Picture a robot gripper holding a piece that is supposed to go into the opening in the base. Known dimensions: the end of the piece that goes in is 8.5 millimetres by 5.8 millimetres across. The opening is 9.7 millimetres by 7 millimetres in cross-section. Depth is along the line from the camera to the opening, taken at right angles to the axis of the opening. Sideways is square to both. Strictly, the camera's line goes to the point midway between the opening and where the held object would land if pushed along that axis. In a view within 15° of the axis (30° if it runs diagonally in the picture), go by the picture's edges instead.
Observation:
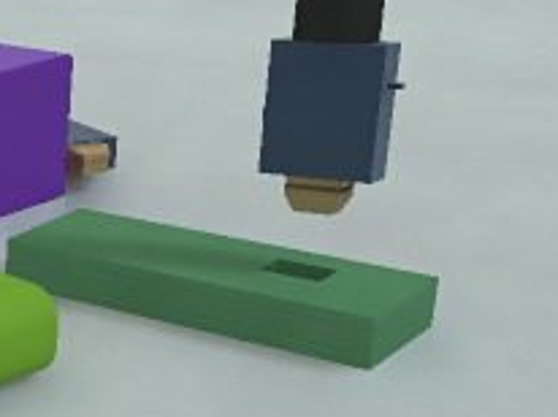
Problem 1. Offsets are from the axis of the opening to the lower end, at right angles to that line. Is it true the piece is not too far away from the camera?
No

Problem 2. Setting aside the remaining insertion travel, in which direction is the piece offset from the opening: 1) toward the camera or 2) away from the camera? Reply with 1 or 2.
2

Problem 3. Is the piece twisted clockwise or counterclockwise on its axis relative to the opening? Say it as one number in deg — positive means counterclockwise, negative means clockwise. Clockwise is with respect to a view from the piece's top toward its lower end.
3

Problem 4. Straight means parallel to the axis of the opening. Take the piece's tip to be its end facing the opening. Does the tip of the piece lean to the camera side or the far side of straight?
It leans to the camera side, by 6°.

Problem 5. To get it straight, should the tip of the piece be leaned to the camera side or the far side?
Lean it 6° to the far side.
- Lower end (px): [316, 211]
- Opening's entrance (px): [298, 270]
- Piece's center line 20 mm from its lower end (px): [330, 84]
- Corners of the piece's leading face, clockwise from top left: [292, 211], [302, 207], [340, 211], [331, 215]
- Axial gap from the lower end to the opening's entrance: 8.8 mm
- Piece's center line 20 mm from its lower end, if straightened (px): [332, 86]
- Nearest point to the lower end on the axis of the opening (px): [305, 217]
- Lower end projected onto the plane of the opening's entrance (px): [310, 264]
